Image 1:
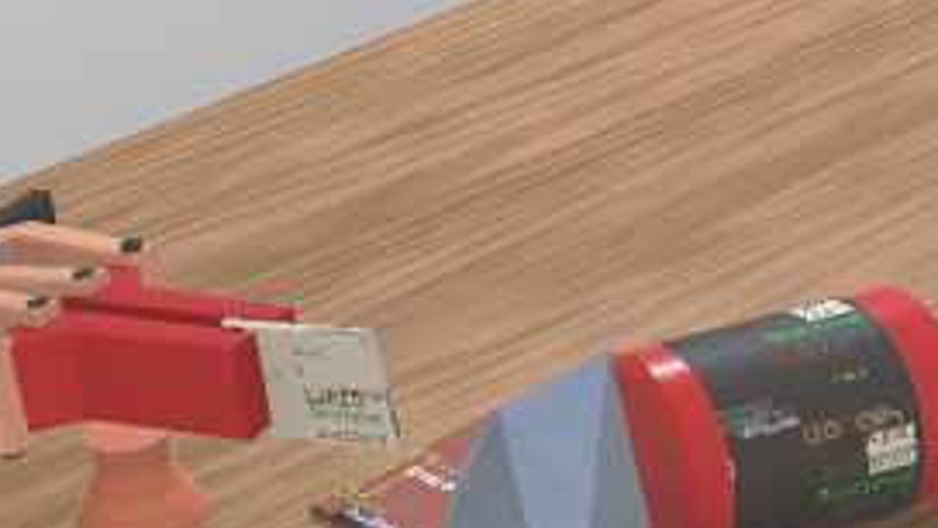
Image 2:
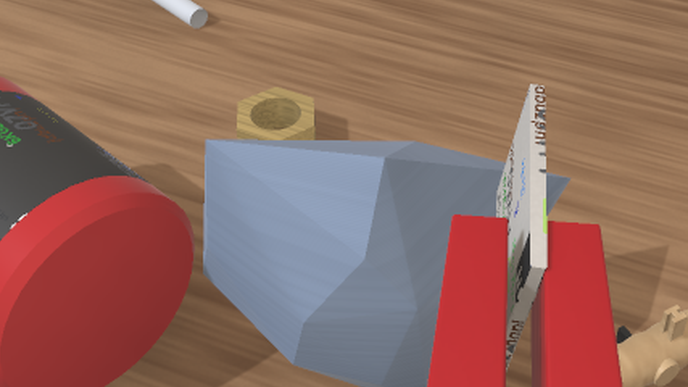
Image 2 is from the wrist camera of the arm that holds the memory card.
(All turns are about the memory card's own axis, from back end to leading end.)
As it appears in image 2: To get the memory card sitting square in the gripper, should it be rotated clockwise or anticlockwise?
anticlockwise

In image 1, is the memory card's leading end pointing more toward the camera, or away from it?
toward

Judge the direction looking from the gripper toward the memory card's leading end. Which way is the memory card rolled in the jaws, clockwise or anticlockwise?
clockwise

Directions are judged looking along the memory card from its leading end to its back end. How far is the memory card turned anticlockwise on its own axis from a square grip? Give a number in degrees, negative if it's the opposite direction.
8

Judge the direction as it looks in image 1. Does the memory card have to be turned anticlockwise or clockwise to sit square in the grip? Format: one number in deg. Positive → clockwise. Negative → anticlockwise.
8
